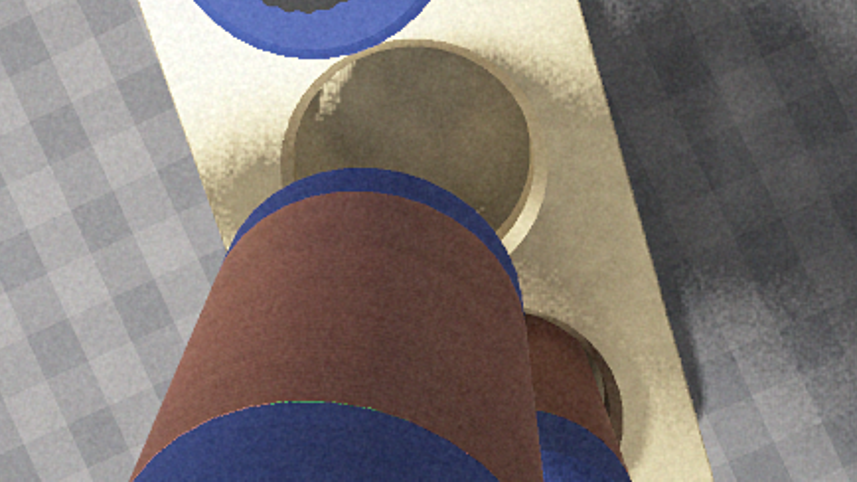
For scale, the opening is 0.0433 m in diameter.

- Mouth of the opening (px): (413, 168)
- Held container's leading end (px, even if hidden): (370, 297)
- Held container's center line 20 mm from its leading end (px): (354, 406)
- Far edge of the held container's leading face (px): (375, 413)
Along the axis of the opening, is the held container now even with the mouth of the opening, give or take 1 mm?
No
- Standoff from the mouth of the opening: 40.1 mm
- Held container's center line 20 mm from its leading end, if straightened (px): (368, 395)
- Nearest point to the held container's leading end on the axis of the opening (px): (424, 291)
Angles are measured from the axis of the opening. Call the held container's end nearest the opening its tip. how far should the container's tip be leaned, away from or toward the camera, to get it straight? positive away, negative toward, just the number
+4°
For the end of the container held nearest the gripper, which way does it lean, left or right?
left
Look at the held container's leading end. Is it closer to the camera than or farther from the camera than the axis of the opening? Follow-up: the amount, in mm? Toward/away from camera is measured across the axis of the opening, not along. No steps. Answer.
0.7 mm farther
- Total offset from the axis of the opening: 7.2 mm
